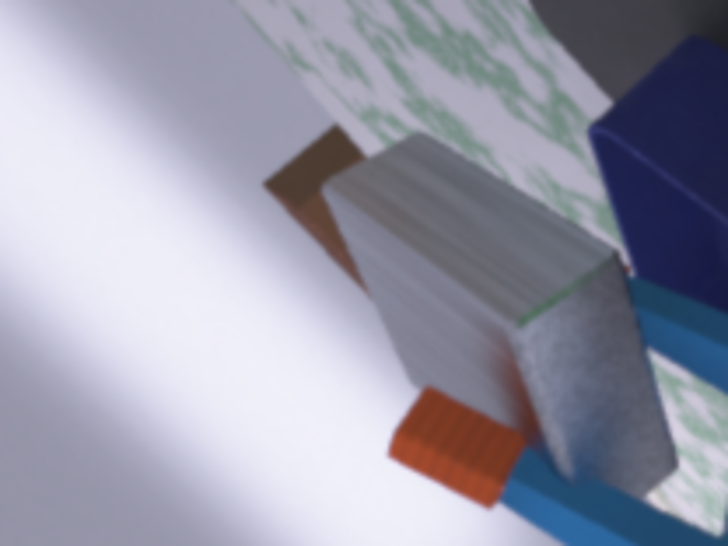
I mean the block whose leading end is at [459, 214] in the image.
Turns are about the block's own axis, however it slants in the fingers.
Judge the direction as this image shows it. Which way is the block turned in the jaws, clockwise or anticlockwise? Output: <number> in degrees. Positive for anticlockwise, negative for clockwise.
-28
